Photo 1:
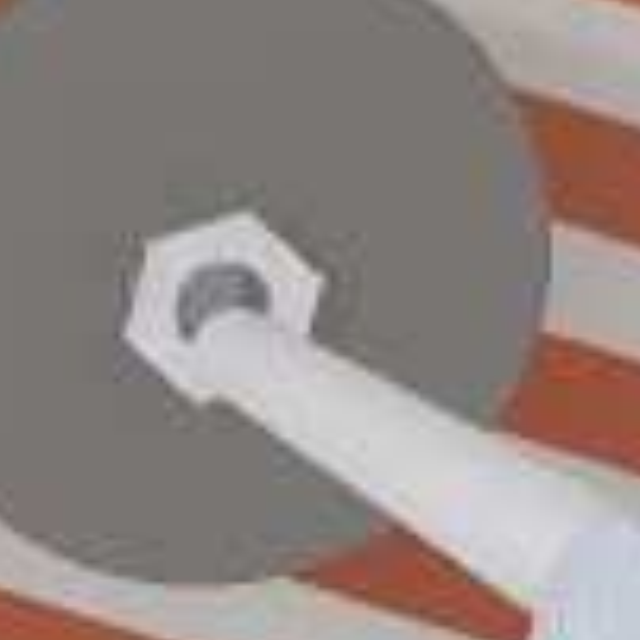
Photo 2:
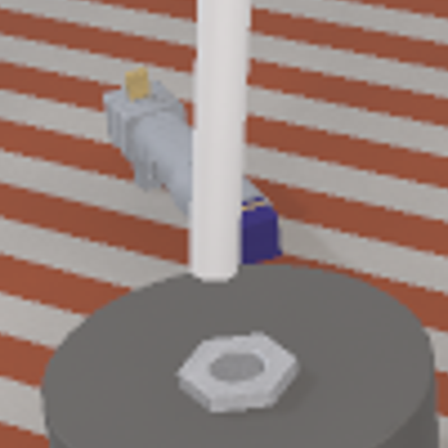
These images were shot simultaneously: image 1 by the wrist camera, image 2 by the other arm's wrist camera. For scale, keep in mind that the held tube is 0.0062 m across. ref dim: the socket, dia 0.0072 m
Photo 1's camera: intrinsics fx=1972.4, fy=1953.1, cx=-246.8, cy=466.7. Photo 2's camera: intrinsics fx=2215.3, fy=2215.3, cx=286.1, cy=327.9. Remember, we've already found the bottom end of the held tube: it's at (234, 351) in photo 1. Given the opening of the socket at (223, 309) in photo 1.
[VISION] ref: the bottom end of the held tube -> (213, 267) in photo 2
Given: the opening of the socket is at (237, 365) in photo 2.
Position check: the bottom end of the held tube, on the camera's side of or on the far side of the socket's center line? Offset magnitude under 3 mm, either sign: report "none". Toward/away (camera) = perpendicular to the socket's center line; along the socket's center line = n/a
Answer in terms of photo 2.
none

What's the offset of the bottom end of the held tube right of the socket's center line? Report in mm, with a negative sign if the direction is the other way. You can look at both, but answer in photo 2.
-1.5

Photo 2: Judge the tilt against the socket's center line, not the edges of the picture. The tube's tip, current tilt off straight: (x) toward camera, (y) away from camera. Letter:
y

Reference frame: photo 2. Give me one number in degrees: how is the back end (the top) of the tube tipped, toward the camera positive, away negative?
+2°
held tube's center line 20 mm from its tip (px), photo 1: (330, 409)
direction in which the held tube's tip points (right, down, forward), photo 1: [-0.05, -0.23, 0.97]
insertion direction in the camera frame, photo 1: [0.08, -0.24, 0.97]
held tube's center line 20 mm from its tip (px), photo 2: (219, 129)
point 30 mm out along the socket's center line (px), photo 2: (213, 164)
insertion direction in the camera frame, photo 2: [0.08, 0.83, 0.55]
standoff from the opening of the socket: 15.3 mm
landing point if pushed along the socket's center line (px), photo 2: (225, 366)
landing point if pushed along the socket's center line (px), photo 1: (204, 315)
